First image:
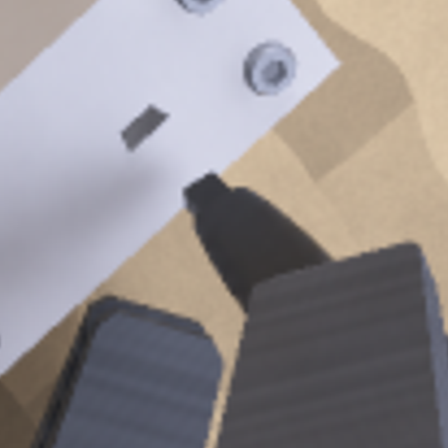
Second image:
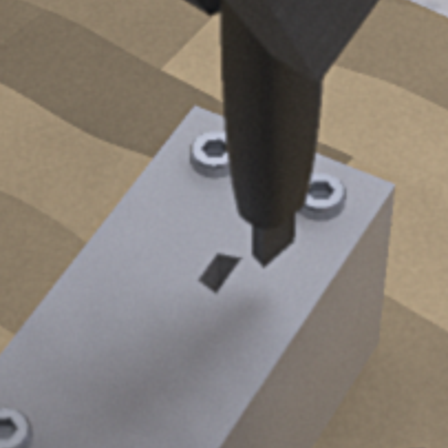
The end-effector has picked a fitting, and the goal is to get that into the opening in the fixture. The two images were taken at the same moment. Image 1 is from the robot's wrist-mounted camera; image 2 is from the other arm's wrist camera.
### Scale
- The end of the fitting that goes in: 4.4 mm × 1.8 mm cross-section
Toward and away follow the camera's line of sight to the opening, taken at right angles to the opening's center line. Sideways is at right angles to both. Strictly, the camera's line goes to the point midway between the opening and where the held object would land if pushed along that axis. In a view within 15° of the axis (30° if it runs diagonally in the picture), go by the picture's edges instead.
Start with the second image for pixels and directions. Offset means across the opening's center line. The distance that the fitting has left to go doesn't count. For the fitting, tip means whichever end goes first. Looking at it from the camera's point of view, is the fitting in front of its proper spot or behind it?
front

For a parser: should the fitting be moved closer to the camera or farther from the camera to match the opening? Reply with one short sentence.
It should be moved farther from the camera.

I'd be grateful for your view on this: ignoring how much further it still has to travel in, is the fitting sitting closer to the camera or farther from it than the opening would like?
closer

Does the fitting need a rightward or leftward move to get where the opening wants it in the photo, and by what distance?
Leftward, 5.0 mm

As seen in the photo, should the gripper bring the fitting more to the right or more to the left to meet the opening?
It should bring it more to the left.

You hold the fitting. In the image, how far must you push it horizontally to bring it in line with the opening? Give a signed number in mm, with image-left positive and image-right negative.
+5.0 mm

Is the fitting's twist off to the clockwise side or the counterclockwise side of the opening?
clockwise
